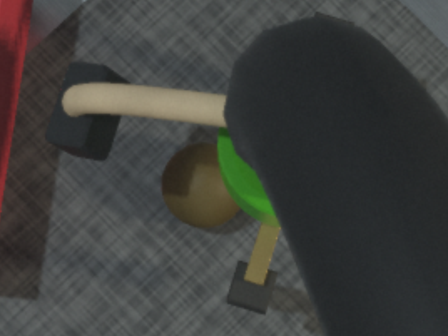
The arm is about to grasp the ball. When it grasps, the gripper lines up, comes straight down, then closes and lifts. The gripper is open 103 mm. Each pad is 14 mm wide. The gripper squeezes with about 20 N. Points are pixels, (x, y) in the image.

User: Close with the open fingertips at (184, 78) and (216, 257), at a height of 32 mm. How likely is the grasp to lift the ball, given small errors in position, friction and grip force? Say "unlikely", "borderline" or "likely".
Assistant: borderline
